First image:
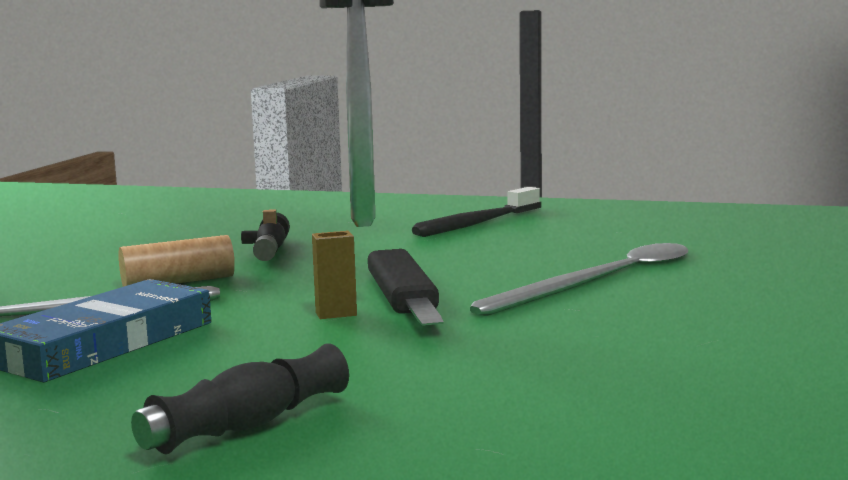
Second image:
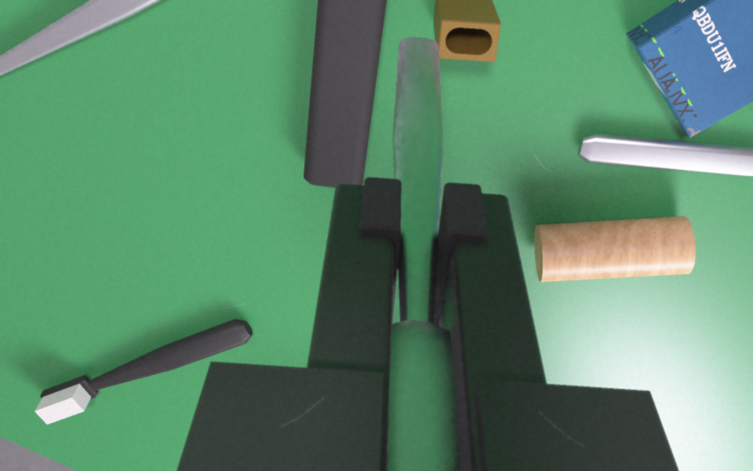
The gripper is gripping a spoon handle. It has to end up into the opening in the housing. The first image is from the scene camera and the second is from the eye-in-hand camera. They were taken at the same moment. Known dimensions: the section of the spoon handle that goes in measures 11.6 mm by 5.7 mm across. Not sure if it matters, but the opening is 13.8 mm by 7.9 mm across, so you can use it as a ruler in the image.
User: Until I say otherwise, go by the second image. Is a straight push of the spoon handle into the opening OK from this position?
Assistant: Not yet. Swing the spoon handle's rear end 3° towards the camera, pivoting on its leading end. Move the spoon handle 14.4 mm right and 2.8 mm away from the camera. Then push it straight in.
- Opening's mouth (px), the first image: (332, 234)
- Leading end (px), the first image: (363, 226)
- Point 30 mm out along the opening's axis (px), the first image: (329, 169)
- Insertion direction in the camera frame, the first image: [0.03, 0.97, 0.22]
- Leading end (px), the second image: (418, 43)
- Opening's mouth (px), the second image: (468, 41)
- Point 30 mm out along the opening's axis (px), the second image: (476, 76)
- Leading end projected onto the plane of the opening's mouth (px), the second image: (418, 40)
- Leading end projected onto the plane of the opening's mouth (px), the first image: (363, 231)
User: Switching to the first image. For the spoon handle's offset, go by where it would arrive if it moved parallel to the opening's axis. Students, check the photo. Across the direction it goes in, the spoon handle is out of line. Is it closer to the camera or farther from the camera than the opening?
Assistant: Farther
